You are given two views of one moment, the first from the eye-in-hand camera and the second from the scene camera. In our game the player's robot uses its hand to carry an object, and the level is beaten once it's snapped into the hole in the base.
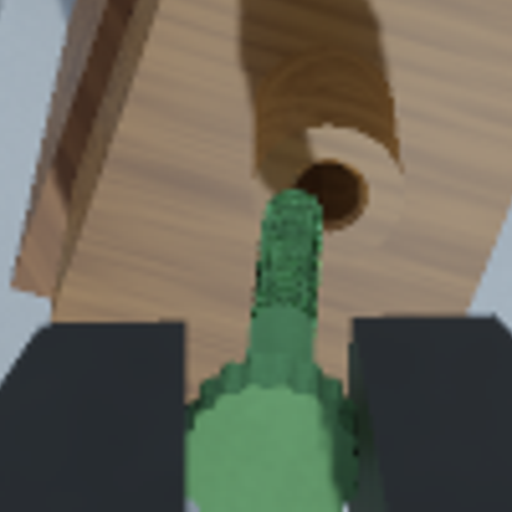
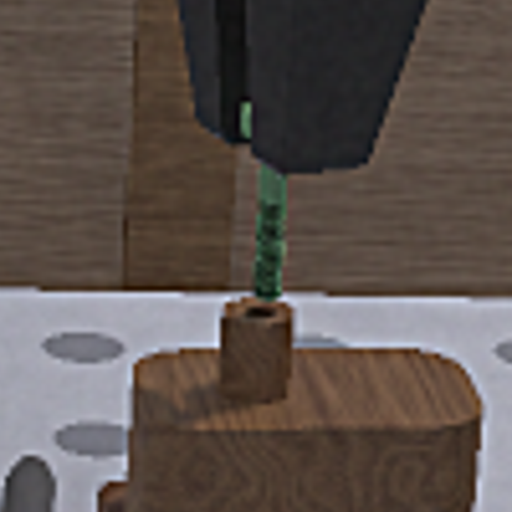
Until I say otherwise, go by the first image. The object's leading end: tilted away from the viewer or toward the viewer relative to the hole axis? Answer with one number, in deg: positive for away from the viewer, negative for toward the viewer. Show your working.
Leading end at (293, 216)
20 mm back along its center line: (277, 384)
If it were straight, that would be at (297, 397)
The difference has a component of 13.5 px toward the viewer
At about 15.65 px/mm, that's 13.5 / 15.65 = 0.9 mm
Its rear end leans asin(0.9 / 20) = 3° that way, so its leading end points away from the viewer
Final answer: 3
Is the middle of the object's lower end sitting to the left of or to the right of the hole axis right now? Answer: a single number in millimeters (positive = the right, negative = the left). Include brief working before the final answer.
Leading end at (293, 216), hole at (328, 195)
Gap along the axis ≈ 3.1 mm
Pushed straight in, it lands at (292, 192)
Its miss has a component of 35.3 px to the left
Scale that way ≈ 15.04 px/mm
Offset = 35.3 / 15.04 = 2.3 mm
Final answer: -2.3
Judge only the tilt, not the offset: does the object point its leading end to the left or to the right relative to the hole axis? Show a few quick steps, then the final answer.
Leading end at (293, 216)
20 mm back along its center line: (277, 384)
If it were straight, that would be at (297, 397)
The difference has a component of 18.9 px to the left
At about 17.88 px/mm, that's 18.9 / 17.88 = 1.1 mm
Its rear end leans asin(1.1 / 20) = 3° that way, so its leading end points to the right
Final answer: Right
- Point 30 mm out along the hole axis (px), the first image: (343, 478)
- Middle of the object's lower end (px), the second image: (266, 295)
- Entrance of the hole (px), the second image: (258, 310)
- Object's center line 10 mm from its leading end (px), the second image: (270, 229)
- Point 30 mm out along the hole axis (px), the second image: (273, 106)
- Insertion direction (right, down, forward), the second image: [-0.12, 0.94, 0.31]
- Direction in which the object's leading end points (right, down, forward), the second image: [-0.11, 0.92, 0.37]
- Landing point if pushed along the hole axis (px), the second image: (265, 316)
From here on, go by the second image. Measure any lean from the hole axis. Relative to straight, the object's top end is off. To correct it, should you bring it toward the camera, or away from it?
away
